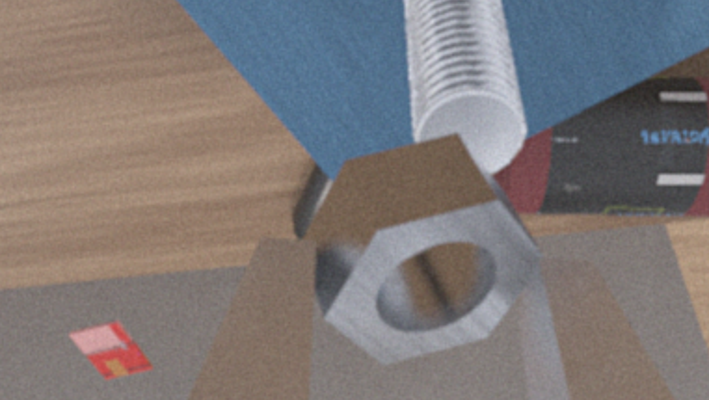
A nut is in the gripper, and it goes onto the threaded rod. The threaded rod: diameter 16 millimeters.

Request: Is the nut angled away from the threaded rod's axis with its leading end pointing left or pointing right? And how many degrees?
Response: left, 16 deg

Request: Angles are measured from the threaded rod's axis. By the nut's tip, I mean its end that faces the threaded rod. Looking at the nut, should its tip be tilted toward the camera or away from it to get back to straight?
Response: away

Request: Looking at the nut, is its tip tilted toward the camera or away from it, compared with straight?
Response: toward

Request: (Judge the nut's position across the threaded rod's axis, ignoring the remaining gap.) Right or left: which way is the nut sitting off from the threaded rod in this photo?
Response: left

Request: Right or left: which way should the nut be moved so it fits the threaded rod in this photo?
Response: right

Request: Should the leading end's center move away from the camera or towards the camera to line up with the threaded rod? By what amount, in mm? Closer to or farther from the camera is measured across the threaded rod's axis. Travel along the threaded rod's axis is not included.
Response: towards, 2.0 mm
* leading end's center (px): (402, 218)
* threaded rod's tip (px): (469, 138)
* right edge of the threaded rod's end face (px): (521, 132)
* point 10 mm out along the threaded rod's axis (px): (475, 182)
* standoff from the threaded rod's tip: 13.6 mm
